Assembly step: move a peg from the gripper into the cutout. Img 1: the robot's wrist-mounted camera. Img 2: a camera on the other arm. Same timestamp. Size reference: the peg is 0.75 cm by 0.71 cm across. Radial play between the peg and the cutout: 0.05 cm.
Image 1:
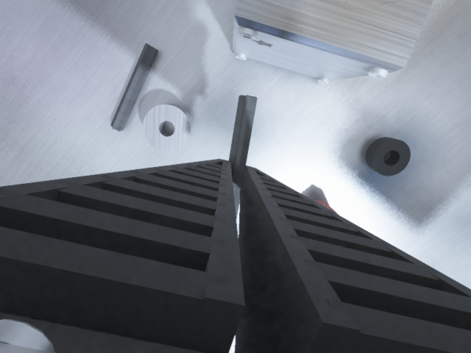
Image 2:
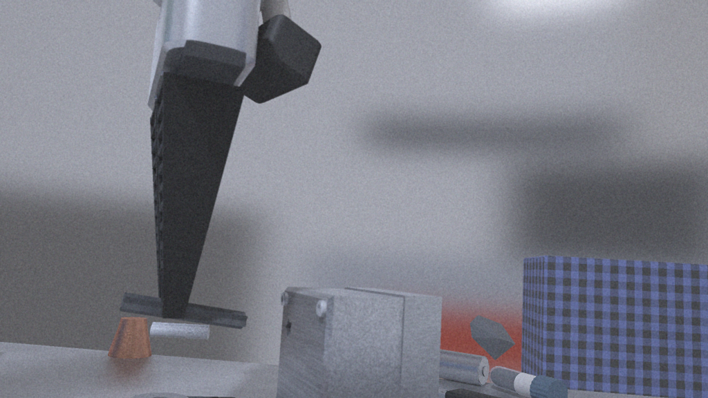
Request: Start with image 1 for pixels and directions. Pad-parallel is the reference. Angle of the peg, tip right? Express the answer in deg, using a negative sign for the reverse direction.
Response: -5
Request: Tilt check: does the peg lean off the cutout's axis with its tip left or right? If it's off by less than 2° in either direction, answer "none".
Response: Left
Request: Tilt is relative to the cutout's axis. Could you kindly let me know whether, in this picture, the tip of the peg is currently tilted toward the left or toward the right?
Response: The tip is tilted toward the left.
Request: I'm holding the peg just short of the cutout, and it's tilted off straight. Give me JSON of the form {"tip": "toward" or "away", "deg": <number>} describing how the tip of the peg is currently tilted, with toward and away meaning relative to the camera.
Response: {"tip": "away", "deg": 8}
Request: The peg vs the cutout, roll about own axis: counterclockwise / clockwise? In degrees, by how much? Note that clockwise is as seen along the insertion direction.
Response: Counterclockwise, 1°
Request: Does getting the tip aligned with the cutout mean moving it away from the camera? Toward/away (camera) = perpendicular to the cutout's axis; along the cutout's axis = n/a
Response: Yes
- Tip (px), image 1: (249, 96)
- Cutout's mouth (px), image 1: (263, 43)
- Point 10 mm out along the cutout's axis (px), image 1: (256, 70)
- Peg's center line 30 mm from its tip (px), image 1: (236, 170)
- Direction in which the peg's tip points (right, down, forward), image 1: [0.16, -0.97, -0.16]
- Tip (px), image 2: (244, 321)
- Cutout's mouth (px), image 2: (288, 327)
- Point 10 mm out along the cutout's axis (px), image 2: (267, 327)
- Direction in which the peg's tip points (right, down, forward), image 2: [0.85, 0.25, 0.46]
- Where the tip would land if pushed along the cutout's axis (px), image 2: (288, 321)
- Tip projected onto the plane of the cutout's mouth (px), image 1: (263, 42)
